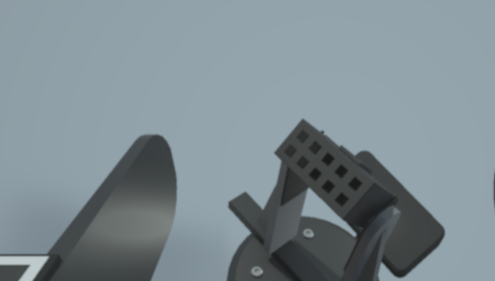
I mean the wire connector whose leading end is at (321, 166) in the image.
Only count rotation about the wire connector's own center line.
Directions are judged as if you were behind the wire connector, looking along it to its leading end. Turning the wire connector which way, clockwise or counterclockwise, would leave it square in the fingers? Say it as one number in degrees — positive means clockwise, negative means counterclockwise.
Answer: -1
